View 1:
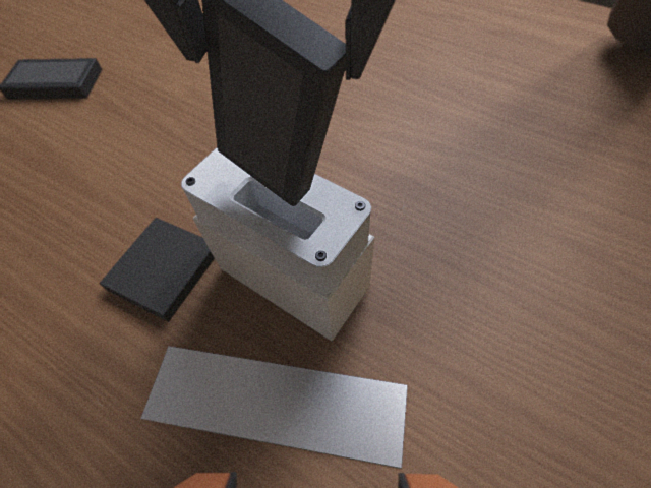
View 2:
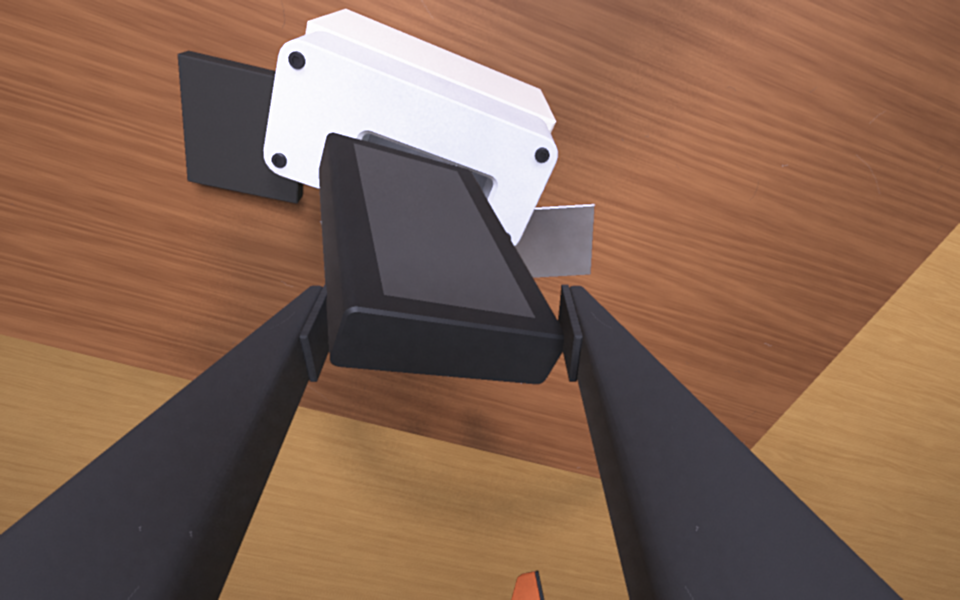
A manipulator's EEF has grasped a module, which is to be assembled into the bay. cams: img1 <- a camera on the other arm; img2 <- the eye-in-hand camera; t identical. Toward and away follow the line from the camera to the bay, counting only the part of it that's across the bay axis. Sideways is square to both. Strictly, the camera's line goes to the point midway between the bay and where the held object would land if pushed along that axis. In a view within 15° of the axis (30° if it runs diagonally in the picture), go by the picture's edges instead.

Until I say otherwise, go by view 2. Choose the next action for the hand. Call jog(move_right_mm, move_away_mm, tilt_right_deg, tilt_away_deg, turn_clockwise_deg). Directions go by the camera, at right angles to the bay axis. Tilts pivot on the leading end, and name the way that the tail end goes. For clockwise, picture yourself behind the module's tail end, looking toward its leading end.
jog(8.1, 5.0, -16, 0, -1)
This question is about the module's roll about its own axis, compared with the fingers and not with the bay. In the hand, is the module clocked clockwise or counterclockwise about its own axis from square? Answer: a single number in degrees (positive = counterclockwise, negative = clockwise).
-22
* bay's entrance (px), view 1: [276, 206]
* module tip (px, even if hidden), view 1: [263, 169]
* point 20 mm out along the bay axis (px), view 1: [269, 178]
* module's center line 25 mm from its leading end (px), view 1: [266, 135]
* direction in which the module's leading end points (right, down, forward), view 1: [-0.18, 0.38, 0.91]
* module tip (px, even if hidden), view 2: [398, 172]
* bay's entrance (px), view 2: [424, 178]
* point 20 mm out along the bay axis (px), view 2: [418, 200]
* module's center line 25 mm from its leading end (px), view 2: [411, 212]
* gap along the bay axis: 16.4 mm
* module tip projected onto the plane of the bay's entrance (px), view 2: [405, 155]
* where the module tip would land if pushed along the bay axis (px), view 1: [269, 192]
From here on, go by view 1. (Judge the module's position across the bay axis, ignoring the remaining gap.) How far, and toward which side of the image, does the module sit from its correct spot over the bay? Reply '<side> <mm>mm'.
left 1.4mm
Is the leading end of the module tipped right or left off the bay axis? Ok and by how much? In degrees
10 degrees left
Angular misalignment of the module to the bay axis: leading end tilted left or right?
left
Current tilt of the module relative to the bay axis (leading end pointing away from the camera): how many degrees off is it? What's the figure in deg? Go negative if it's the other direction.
13
